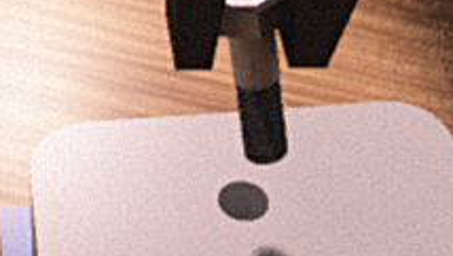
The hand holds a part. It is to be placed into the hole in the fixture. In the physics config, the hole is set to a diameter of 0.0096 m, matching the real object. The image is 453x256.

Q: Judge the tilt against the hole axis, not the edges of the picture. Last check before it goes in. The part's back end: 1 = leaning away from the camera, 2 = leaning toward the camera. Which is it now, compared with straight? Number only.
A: 1
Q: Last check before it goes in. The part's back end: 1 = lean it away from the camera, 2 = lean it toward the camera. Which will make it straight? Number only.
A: 2
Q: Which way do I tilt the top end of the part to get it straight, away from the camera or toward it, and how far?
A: Toward the camera, 8 degrees
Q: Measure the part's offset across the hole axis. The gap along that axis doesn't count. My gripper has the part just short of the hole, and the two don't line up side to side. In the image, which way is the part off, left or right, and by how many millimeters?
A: Right, 2 mm
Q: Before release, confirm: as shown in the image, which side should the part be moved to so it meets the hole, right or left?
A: Left
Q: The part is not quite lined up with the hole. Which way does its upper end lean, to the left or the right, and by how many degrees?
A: To the left, 16°
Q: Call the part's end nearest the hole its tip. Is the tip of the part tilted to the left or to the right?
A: The tip is tilted to the right.
